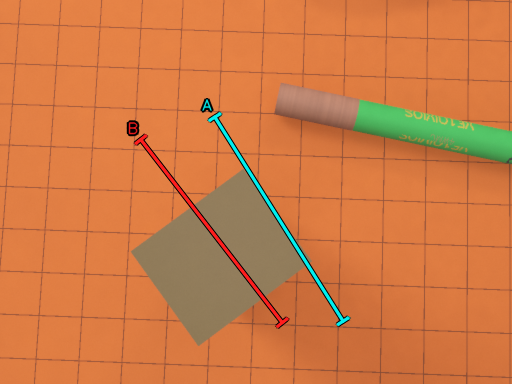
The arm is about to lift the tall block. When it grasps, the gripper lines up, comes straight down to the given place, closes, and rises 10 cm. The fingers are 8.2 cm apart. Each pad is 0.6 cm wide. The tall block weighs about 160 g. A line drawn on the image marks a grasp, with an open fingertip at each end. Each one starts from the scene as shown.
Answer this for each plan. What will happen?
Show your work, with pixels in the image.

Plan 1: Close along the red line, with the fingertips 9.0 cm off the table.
Open fingertips: [140, 139] and [282, 322]
Way in: clear.
The fingers overlap it by 3.1 cm from their tips.
Width at the pads: 3.7 cm
Once gripped, the pads press on it head-on.
Weight: about 160 g
Center of mass: [230, 253], 0.3 cm horizontally from the middle of where it's gripped
The pads can hold that.
Answer: It's held firmly, and lifts cleanly.

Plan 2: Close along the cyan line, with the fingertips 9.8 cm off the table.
Open fingertips: [214, 117] and [343, 321]
Way in: clear.
The fingers overlap it by 2.3 cm from their tips.
Width at the pads: 3.4 cm
Once gripped, the pads press on it head-on.
Weight: about 160 g
Center of mass: [230, 253], 2.1 cm horizontally from the middle of where it's gripped
The pads can hold that.
Answer: It's held firmly, and lifts cleanly.
